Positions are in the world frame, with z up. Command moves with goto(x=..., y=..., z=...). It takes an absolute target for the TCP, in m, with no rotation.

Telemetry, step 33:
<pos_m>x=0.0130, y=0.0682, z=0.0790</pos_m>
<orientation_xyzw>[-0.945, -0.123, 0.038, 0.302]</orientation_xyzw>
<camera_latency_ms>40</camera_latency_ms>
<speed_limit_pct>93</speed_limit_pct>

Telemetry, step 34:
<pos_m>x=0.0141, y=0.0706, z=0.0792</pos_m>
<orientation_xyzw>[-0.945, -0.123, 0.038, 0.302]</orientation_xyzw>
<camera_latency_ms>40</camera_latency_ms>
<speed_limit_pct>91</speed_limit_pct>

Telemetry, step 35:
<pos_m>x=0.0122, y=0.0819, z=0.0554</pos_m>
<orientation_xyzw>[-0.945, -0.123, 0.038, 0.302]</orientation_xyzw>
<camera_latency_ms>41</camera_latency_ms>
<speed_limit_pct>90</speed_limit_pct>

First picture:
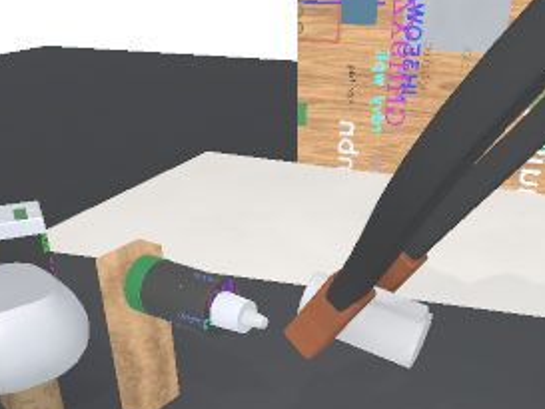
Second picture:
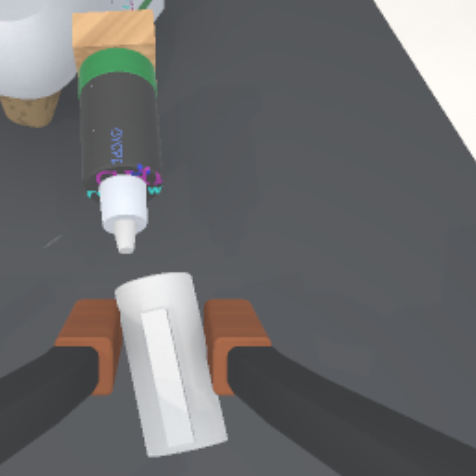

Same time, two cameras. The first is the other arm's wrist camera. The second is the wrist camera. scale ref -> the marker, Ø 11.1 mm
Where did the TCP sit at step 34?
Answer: x=0.0141, y=0.0706, z=0.0792
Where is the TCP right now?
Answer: x=0.0122, y=0.0819, z=0.0554
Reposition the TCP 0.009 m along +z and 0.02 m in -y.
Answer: goto(x=0.0122, y=0.0619, z=0.0644)
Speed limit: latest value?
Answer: 90%
